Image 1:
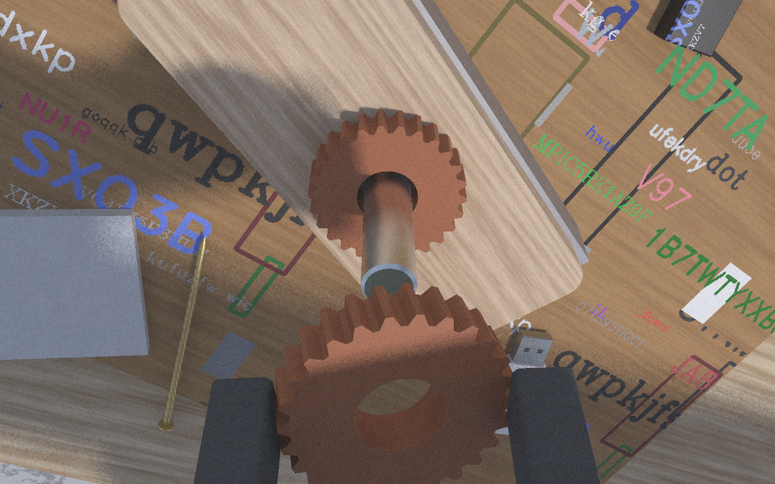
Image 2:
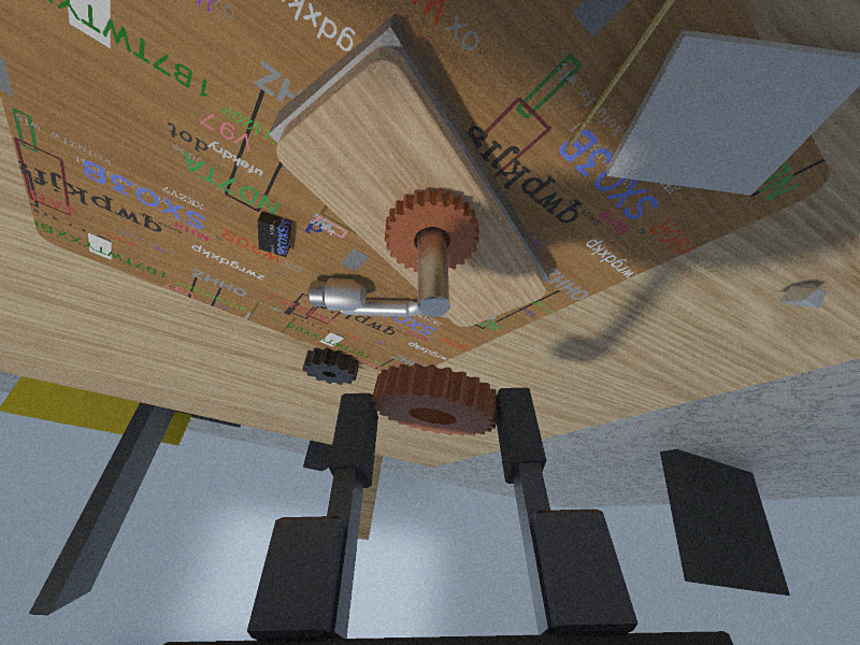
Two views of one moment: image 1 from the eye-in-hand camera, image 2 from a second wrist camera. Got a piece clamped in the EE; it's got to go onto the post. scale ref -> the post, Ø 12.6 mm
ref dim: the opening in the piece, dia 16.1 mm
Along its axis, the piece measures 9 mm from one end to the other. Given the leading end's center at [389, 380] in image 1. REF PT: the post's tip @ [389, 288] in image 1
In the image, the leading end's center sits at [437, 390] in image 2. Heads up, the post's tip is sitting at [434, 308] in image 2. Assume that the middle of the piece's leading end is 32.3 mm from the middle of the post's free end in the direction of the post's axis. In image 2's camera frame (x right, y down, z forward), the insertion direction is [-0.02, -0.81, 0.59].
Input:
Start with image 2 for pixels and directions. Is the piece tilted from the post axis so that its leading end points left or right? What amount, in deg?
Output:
right, 11°
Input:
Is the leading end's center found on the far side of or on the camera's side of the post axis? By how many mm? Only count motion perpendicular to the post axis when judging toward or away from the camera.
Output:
far side, 4.6 mm
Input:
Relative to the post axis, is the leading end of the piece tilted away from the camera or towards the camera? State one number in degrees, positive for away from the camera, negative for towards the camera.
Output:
-6
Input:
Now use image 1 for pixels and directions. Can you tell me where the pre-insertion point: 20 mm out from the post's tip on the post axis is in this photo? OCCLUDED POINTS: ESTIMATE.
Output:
[390, 351]
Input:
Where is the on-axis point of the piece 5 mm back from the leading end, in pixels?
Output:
[394, 399]
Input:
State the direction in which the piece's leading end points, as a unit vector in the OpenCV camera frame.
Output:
[-0.20, -0.48, 0.85]
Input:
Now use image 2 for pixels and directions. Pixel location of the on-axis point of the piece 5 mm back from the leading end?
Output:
[434, 404]
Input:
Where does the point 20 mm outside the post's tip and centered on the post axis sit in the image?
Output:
[435, 352]
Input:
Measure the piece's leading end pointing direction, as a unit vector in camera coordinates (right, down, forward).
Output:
[0.18, -0.85, 0.50]
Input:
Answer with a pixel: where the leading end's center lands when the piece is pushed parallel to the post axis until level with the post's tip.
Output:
[434, 315]
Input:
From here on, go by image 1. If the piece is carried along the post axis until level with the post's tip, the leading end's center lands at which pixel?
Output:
[387, 271]
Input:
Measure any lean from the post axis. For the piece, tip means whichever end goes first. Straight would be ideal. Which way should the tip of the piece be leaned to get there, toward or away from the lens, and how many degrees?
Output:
Toward the lens, 6°
